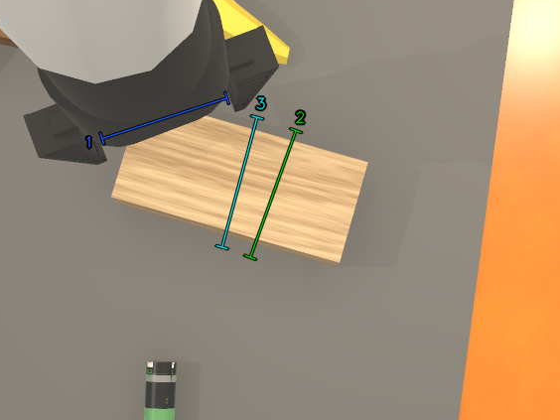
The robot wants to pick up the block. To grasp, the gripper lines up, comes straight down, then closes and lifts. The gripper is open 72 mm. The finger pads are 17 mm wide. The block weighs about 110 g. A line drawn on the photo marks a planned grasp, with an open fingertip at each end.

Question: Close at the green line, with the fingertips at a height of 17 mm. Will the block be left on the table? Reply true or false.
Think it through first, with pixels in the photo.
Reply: Open fingertips: (250, 257) and (295, 130)
Way in: clear.
The fingers overlap it by 11 mm from their tips.
Width at the pads: 54 mm
Once gripped, the pads press on it head-on.
Weight: about 110 g
Center of mass: (240, 184), 19 mm horizontally from the middle of where it's gripped
The pads can hold that.
Answer: false
